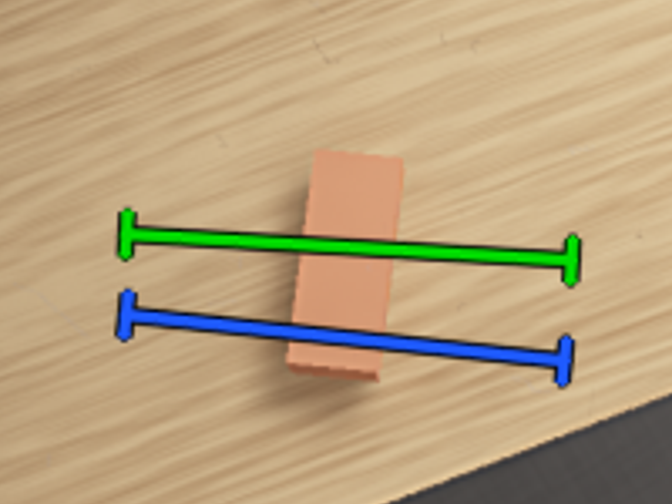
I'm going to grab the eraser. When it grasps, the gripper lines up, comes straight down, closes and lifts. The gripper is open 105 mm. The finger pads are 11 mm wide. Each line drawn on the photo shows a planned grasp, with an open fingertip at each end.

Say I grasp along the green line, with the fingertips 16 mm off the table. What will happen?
The fingers miss it, and close on air.
